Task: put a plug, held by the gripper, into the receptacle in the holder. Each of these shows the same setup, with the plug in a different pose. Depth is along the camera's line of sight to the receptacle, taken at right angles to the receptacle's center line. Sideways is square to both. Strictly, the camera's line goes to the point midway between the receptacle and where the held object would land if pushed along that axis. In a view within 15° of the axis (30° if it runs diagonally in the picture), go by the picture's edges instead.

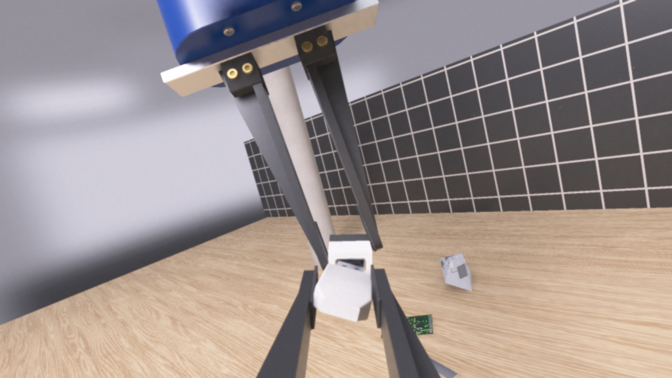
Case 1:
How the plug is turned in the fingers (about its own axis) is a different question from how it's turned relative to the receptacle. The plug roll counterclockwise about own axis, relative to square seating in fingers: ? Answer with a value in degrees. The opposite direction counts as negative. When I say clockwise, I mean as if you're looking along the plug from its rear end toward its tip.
-15

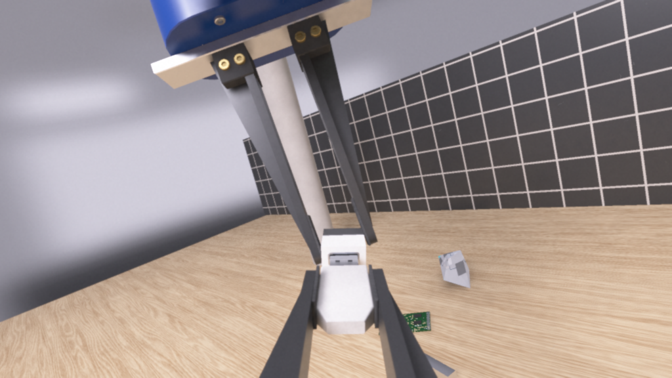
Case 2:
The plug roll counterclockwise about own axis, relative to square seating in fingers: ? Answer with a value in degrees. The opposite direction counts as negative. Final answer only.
0

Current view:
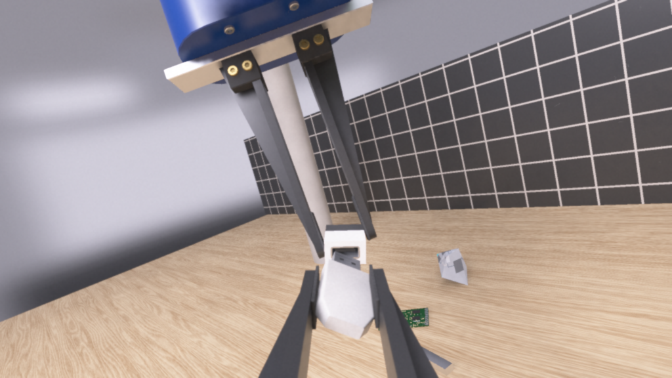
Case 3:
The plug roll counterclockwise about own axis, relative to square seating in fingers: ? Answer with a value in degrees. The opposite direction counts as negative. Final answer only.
-23

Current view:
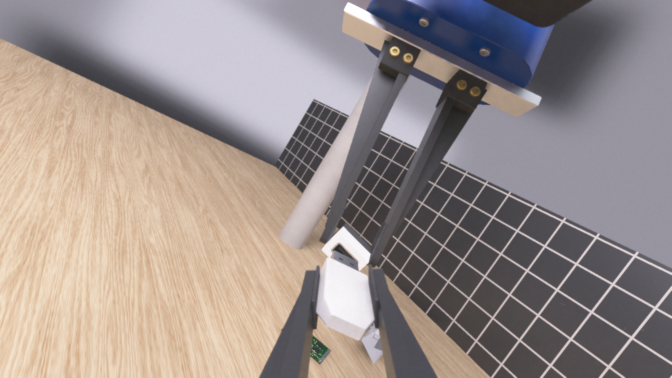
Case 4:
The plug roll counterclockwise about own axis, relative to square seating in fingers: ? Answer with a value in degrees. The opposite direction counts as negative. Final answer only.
-29

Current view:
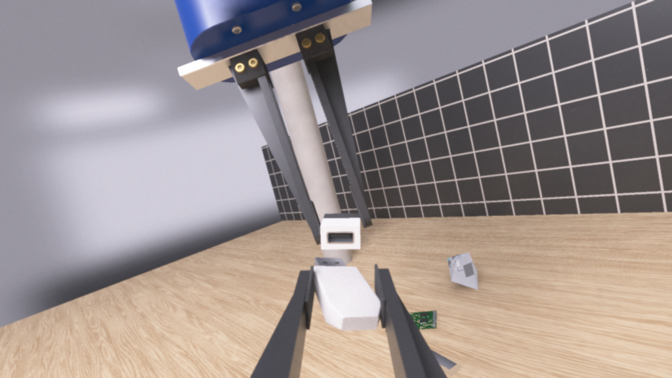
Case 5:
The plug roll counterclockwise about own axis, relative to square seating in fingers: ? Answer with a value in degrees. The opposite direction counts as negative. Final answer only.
-9

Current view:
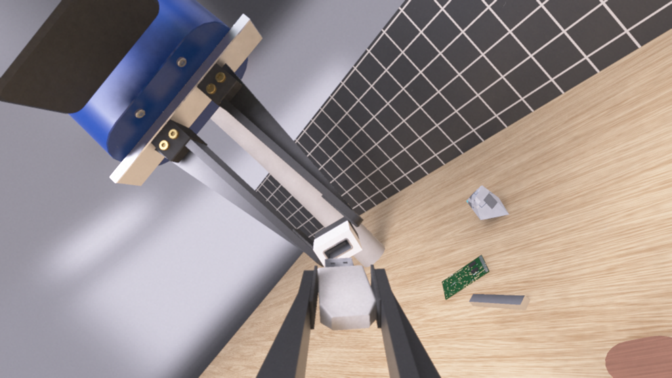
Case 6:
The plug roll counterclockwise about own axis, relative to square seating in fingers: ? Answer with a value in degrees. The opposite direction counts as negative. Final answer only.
0

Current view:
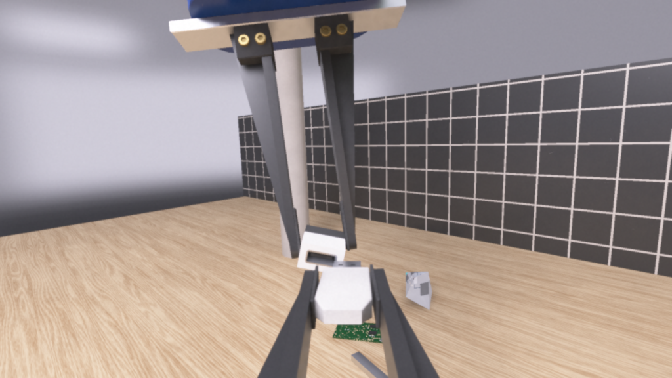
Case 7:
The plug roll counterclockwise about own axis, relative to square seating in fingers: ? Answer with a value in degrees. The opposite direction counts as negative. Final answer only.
0

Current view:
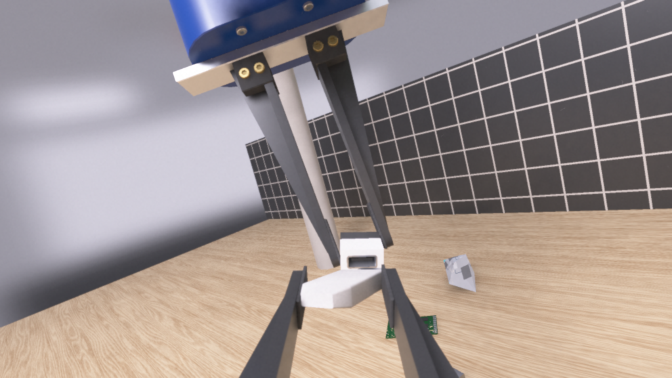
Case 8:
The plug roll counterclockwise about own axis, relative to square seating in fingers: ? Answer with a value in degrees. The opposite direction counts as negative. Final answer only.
3
